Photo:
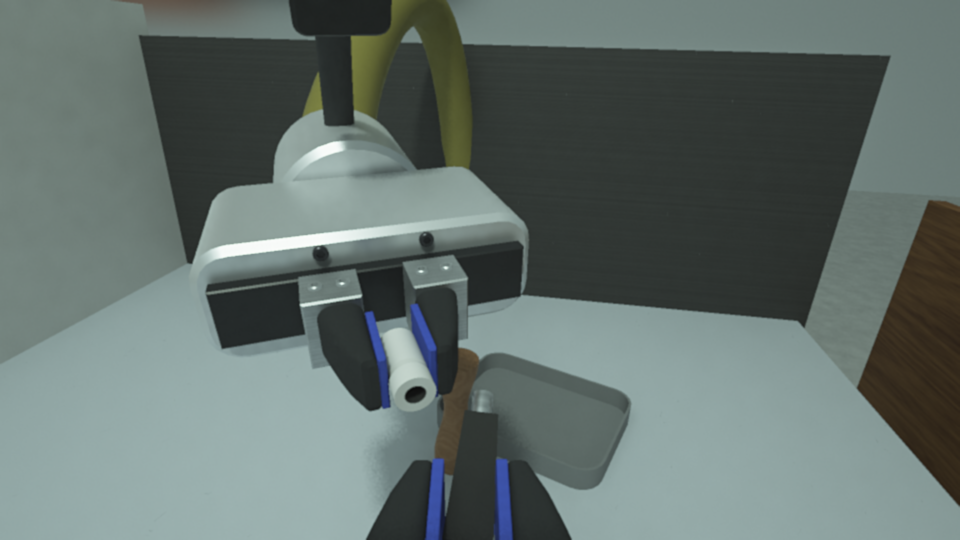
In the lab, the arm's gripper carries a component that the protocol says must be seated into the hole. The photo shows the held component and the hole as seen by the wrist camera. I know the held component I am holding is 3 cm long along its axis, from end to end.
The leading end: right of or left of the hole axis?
right

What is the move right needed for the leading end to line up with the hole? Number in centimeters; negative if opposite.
-1.5

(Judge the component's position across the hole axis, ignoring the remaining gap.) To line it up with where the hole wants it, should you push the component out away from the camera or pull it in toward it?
Push out

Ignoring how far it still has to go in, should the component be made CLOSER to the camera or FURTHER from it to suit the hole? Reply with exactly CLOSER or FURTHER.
FURTHER

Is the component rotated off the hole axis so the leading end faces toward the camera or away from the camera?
toward

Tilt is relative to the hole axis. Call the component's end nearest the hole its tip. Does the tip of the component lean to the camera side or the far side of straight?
It leans to the camera side, by 17°.

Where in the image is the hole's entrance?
[415, 394]

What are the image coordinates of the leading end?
[483, 394]

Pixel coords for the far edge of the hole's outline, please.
[418, 401]

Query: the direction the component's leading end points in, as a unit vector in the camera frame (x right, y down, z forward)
[0.11, -0.78, 0.61]

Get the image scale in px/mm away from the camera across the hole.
2.9

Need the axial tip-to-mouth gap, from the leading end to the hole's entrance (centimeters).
1.5 cm

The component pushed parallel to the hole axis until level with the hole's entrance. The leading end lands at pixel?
[461, 353]
